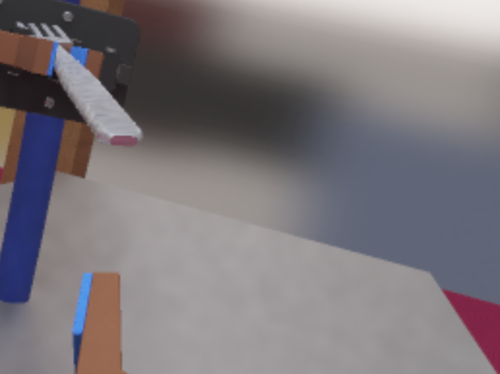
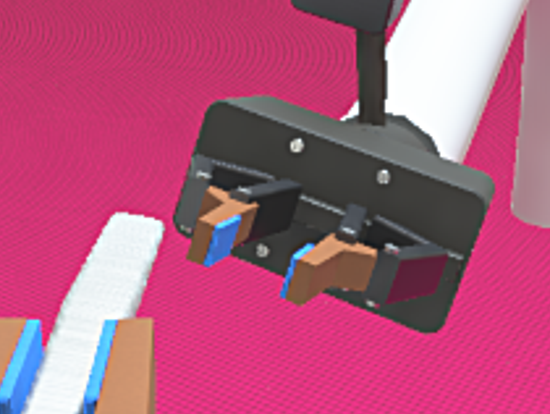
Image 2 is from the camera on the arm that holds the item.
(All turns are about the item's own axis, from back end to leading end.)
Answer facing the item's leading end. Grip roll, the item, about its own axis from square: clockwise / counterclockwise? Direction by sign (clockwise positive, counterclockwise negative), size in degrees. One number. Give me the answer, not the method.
-10

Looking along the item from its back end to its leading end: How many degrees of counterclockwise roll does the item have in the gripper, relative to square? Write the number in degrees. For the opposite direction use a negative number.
-10

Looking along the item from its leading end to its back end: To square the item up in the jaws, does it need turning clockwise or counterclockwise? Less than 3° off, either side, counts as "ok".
clockwise
